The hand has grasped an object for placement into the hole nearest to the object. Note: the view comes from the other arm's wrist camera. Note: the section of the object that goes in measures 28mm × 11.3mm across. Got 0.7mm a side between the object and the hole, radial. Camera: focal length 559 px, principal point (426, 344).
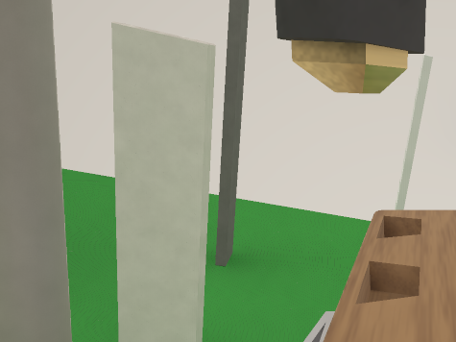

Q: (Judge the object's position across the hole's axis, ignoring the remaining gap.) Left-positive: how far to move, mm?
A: -5 mm
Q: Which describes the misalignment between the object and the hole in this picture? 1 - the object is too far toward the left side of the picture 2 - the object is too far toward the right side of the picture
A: 1
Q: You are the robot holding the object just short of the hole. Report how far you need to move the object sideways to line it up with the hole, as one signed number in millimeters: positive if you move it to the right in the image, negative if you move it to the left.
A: +5 mm
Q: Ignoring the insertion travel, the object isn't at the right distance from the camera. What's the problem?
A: It's too close to the camera.
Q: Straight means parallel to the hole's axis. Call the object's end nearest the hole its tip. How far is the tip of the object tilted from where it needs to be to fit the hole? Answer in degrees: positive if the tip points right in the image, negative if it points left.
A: -2°
